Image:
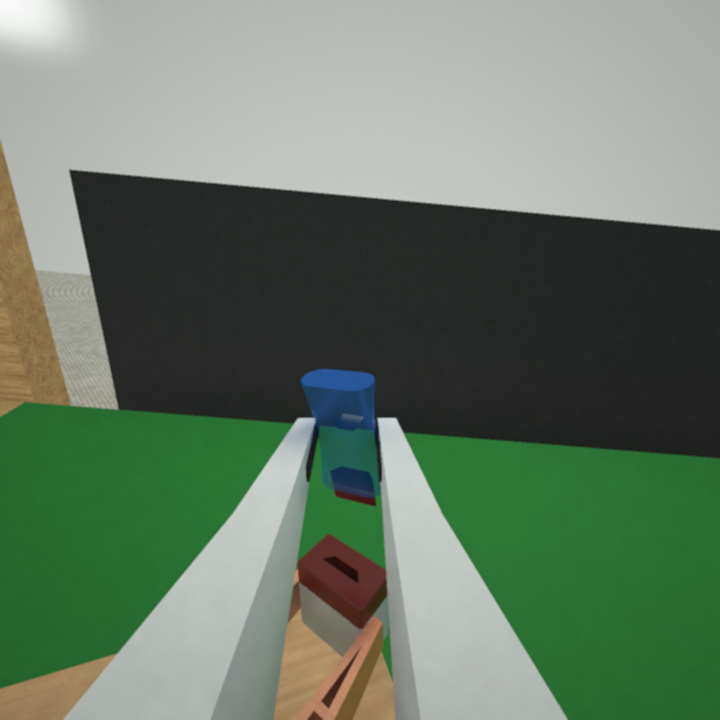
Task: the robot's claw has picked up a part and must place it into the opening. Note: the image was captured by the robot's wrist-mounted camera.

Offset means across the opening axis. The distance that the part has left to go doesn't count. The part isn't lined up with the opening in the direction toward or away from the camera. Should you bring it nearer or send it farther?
Nearer
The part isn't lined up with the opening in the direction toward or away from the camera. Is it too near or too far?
Too far
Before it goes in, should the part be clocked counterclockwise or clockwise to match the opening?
clockwise
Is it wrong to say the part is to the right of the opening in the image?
No
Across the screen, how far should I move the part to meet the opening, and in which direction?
4.2 mm to the left
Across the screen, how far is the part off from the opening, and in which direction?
4.2 mm to the right
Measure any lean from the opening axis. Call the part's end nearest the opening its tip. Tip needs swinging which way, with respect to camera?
Toward the camera.
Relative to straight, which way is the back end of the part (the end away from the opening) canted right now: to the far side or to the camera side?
Camera side
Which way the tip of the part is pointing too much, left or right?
It points too much to the right.
